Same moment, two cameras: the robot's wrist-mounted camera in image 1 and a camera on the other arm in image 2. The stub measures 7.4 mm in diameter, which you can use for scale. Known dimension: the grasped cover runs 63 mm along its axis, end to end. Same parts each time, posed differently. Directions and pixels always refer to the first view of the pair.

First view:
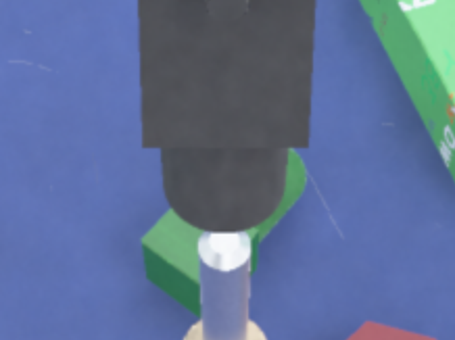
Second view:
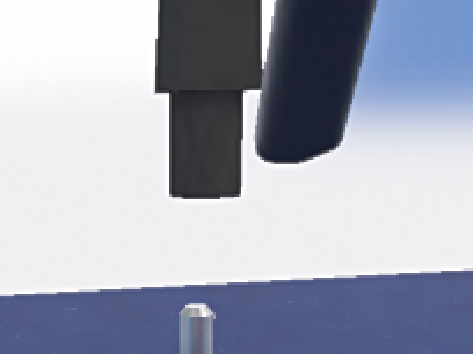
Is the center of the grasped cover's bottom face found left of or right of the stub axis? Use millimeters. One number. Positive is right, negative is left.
0.0
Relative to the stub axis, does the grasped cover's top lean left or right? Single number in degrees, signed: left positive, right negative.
0

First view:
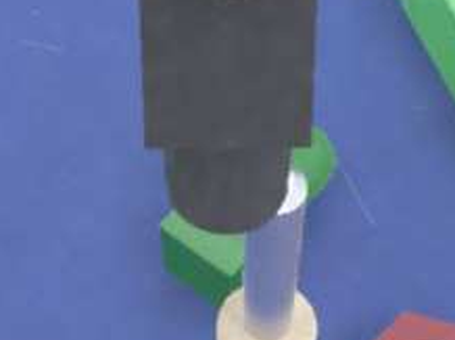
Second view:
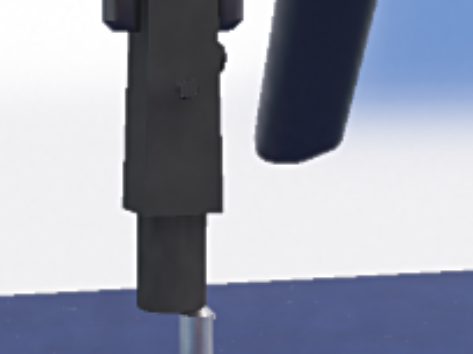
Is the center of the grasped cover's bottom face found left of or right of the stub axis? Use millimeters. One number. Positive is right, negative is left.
-5.9
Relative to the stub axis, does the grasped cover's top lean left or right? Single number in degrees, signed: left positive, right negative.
0

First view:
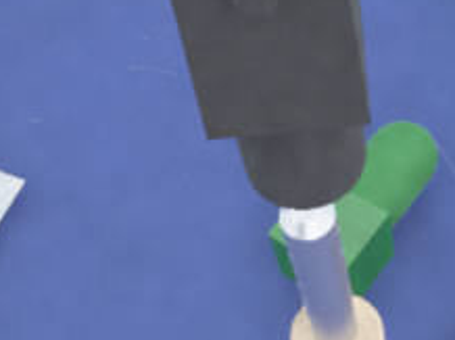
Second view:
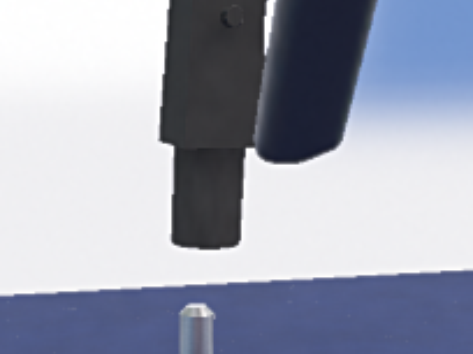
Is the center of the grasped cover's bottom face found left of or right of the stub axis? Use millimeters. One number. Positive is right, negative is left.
1.4
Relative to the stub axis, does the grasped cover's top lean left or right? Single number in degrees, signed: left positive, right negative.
-1

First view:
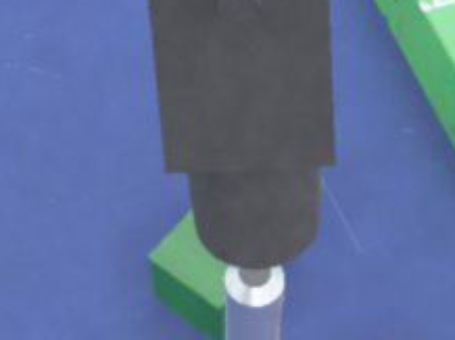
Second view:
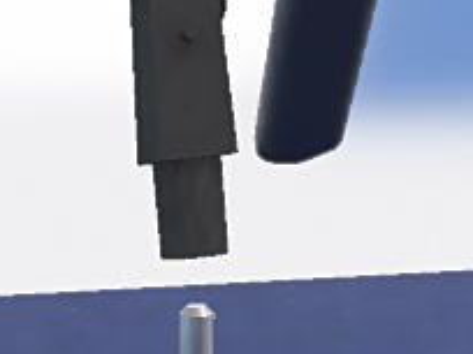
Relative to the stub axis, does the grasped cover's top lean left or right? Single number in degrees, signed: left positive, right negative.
4
